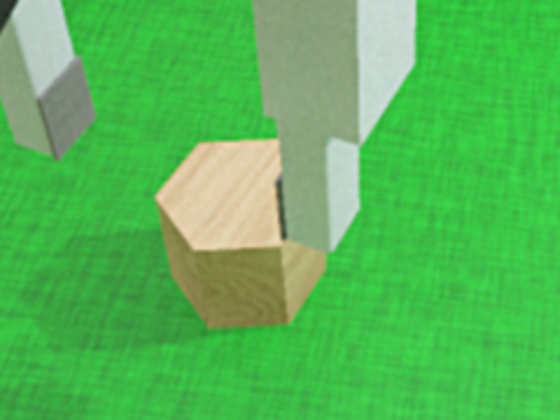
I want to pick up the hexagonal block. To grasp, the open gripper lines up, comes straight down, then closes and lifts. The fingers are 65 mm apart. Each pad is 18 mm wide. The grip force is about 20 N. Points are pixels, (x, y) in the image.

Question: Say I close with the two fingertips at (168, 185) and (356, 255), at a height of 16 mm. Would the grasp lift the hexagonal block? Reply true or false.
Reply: true
